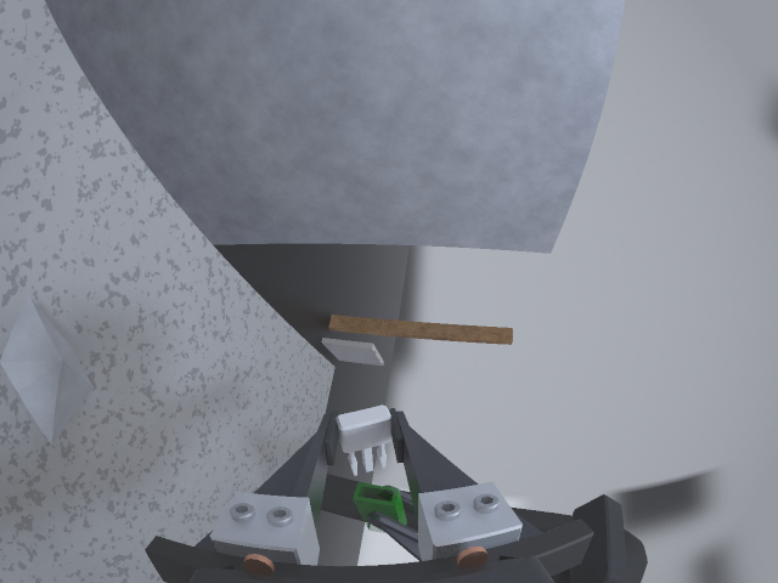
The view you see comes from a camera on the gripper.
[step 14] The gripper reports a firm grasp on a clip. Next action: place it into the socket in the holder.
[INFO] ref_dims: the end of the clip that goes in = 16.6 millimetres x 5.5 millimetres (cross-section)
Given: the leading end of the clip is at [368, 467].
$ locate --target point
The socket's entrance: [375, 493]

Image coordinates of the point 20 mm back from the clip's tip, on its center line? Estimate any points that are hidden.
[365, 442]
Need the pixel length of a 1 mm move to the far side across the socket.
1.6
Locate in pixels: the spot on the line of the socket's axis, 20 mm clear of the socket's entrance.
[369, 475]
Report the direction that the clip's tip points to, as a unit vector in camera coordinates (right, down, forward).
[0.01, 0.91, 0.41]
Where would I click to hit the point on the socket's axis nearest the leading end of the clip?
[367, 471]
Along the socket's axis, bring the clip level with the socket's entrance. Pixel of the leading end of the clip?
[376, 489]
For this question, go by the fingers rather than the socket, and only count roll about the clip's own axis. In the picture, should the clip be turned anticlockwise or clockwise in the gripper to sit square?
clockwise
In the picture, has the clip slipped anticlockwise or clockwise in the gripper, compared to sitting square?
anticlockwise
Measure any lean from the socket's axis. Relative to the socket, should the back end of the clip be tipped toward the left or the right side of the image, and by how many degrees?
Toward the left side, 7 degrees
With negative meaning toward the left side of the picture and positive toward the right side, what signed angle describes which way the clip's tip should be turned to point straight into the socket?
+7°
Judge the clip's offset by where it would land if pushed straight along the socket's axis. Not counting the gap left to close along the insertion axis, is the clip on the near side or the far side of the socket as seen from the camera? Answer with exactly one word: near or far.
far
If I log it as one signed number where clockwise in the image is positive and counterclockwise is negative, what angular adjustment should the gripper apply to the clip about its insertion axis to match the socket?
32°
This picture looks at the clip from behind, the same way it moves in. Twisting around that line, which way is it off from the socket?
Counterclockwise.
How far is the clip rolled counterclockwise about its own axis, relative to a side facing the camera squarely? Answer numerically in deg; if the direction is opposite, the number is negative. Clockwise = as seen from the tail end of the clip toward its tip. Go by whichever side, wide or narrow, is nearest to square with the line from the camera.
13
